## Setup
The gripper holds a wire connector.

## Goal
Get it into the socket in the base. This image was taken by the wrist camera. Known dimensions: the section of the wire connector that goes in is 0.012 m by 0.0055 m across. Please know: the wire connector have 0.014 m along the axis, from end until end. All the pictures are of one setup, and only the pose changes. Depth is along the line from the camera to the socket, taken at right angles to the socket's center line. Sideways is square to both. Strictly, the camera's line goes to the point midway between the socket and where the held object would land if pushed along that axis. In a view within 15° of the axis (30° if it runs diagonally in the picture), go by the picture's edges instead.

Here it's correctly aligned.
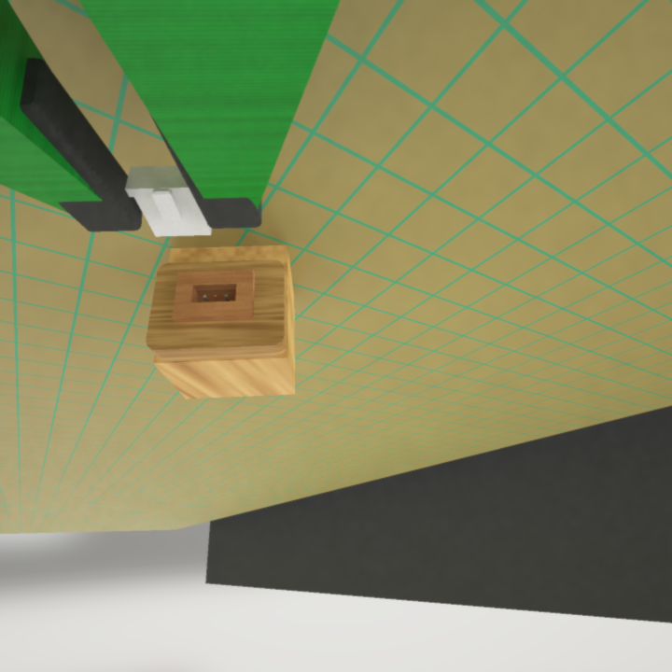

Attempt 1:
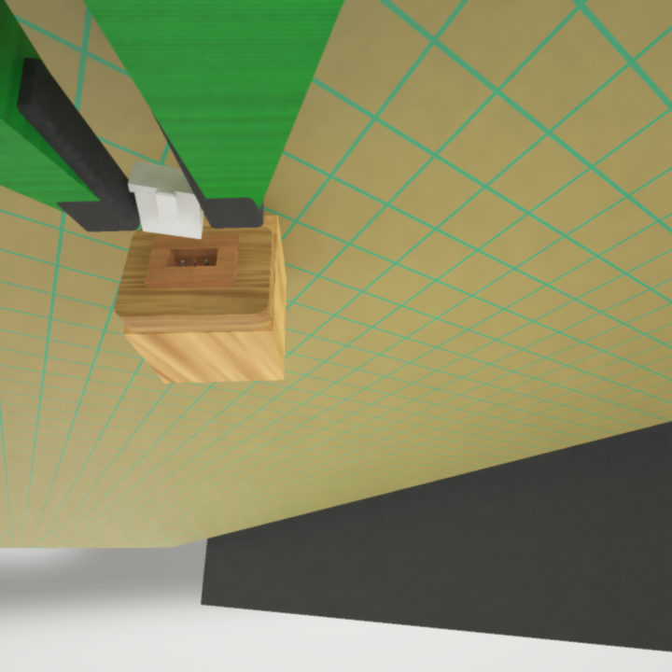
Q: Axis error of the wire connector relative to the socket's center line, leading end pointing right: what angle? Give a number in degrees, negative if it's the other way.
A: -11
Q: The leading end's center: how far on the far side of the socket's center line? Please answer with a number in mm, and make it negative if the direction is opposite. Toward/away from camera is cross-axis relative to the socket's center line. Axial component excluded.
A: -2
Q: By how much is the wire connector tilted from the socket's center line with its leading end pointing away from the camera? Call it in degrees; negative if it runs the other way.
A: +9
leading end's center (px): (174, 226)
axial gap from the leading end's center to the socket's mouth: 14 mm

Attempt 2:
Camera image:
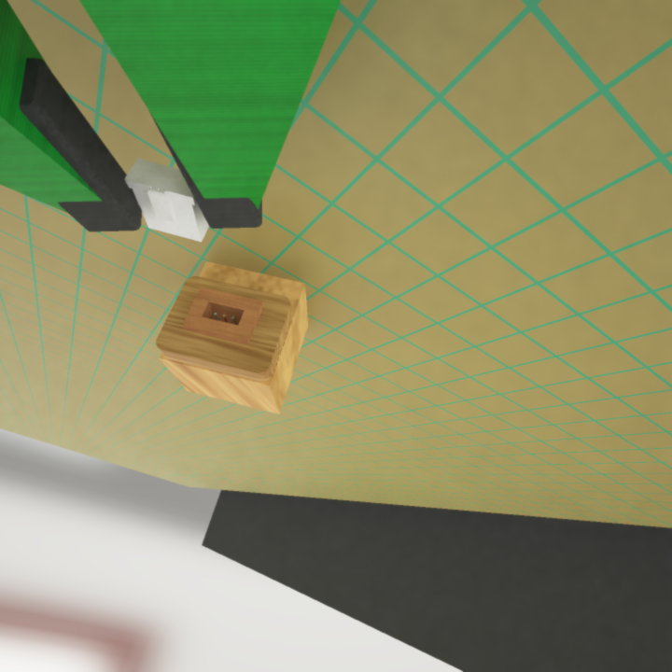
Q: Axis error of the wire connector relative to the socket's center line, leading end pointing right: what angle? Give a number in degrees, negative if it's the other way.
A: -5
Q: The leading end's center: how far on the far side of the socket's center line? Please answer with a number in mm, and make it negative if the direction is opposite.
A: -3
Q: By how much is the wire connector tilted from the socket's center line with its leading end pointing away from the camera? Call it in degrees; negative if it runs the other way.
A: +4
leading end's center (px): (180, 226)
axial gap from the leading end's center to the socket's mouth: 44 mm

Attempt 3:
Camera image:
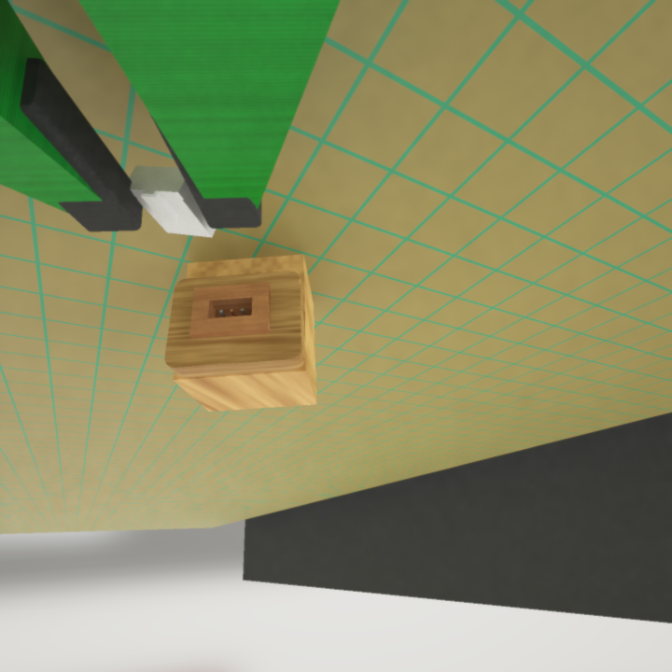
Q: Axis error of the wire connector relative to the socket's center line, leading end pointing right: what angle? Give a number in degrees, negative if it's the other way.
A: +10
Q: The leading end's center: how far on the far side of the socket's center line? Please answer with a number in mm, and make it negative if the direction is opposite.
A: +4
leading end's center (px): (194, 225)
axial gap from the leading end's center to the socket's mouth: 29 mm

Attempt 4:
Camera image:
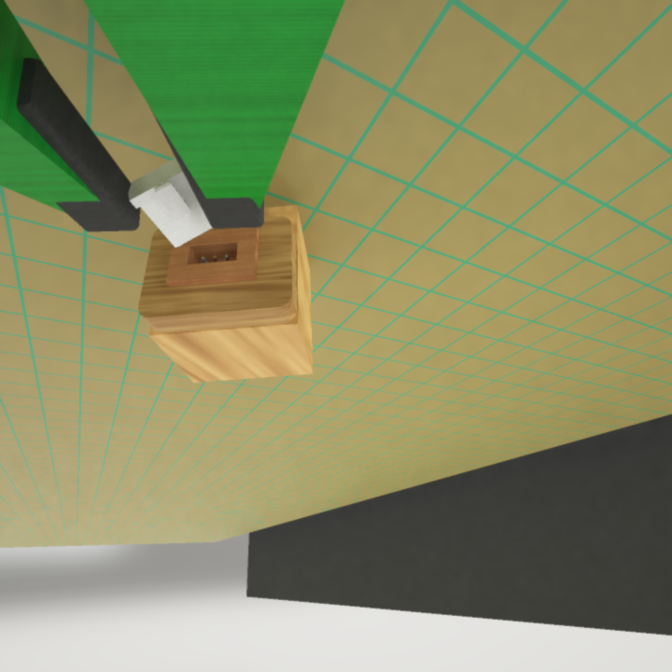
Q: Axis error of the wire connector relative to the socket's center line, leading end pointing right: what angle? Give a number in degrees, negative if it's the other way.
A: +9
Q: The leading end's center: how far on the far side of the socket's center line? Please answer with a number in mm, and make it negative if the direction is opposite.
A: -2
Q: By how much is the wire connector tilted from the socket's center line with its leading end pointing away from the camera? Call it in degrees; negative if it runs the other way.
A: -9
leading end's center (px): (197, 228)
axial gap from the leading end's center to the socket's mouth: 11 mm

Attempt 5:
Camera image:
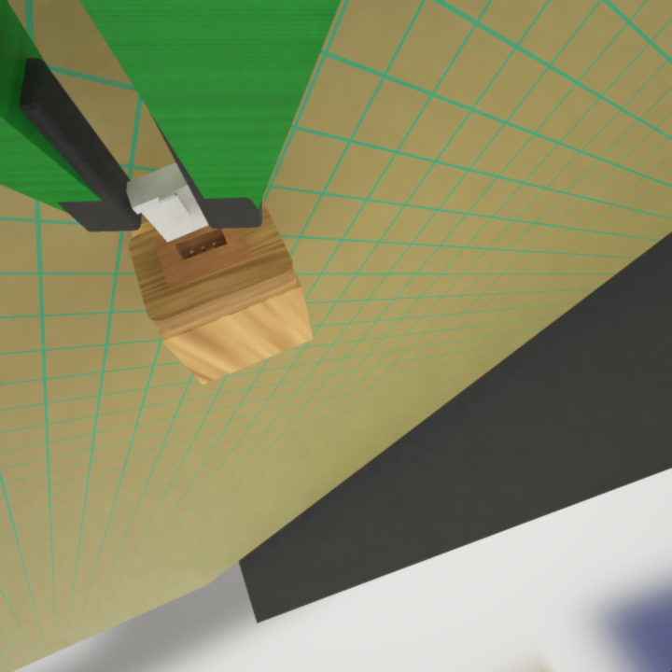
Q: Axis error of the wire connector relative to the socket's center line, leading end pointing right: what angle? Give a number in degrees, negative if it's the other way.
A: +6
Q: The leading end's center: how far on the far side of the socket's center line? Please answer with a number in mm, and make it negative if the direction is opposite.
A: -4
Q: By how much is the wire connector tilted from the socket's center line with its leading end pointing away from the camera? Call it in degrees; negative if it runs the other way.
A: +9
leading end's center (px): (189, 222)
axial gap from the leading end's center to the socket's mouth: 12 mm

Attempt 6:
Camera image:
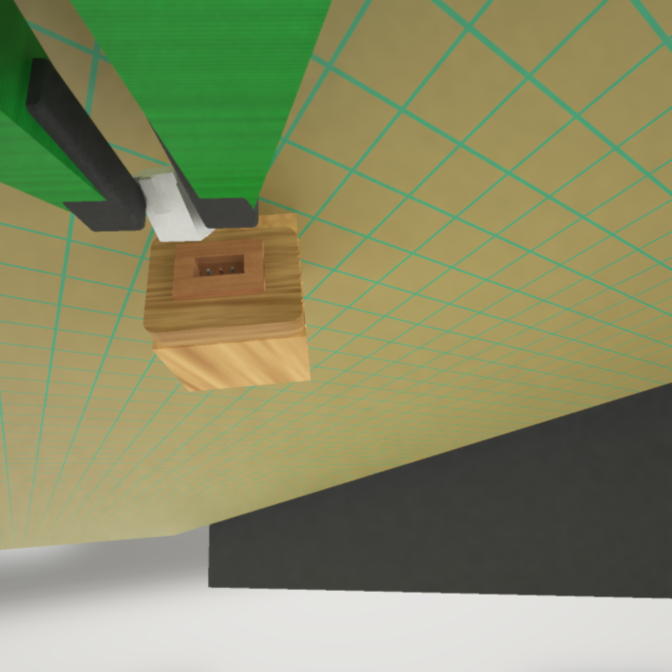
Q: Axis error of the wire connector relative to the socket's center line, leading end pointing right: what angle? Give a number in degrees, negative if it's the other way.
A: +1
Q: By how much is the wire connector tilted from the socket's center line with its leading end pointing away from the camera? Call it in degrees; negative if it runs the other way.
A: -31
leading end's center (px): (188, 236)
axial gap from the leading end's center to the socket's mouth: 11 mm

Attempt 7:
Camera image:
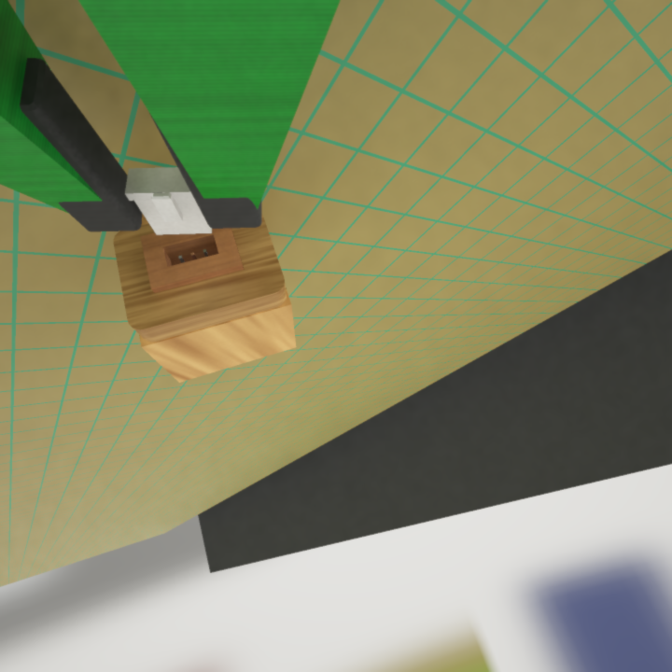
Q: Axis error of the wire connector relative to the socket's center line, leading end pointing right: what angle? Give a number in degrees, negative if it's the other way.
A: +2
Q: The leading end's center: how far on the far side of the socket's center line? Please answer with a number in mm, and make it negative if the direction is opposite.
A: +1
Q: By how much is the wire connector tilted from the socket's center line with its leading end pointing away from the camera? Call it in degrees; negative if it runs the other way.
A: +1
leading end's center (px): (185, 224)
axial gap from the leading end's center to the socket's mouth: 9 mm
